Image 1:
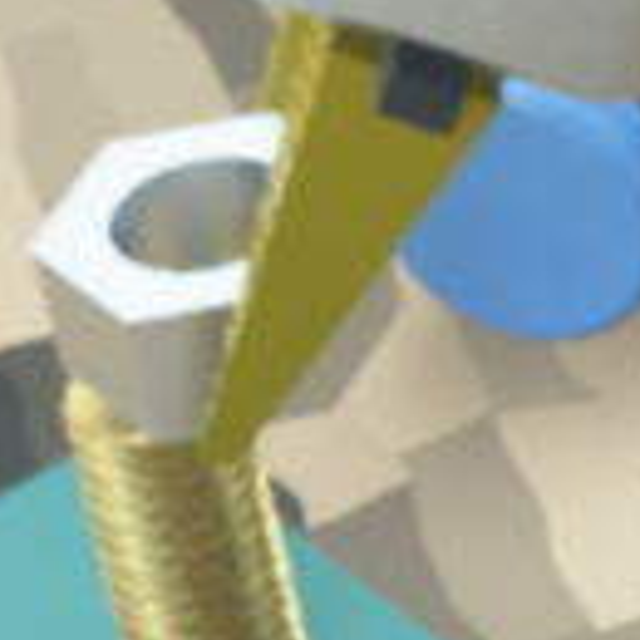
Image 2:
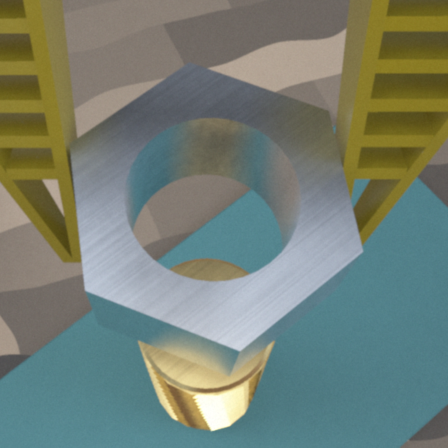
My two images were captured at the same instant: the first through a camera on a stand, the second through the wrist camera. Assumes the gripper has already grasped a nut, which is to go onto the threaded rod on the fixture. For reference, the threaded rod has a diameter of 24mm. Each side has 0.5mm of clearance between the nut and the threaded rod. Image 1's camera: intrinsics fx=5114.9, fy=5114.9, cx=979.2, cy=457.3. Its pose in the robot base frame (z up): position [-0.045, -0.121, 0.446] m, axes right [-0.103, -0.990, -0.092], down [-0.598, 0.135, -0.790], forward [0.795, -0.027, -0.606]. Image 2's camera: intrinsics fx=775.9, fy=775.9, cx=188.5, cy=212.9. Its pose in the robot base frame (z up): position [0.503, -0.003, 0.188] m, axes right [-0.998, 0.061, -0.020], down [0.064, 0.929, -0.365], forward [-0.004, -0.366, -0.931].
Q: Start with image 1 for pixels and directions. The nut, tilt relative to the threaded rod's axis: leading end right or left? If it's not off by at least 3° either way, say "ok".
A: ok
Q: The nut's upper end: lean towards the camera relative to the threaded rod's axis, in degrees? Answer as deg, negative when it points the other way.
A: 2.1
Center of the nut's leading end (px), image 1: (234, 339)
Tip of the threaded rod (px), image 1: (151, 384)
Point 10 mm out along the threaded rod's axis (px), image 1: (136, 322)
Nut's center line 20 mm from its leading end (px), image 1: (204, 216)
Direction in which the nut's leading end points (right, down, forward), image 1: [0.09, 0.77, 0.64]
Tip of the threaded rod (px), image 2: (206, 322)
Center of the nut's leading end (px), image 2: (207, 243)
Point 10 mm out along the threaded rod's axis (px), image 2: (206, 307)
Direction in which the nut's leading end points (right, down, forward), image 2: [-0.02, 0.36, 0.93]
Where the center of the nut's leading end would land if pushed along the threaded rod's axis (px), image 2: (207, 254)
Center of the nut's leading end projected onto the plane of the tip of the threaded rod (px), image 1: (242, 376)
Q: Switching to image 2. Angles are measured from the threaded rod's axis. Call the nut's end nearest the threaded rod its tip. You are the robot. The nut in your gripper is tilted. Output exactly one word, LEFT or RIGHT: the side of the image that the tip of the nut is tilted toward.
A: LEFT
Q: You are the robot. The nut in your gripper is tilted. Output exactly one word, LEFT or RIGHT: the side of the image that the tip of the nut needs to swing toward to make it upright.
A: RIGHT
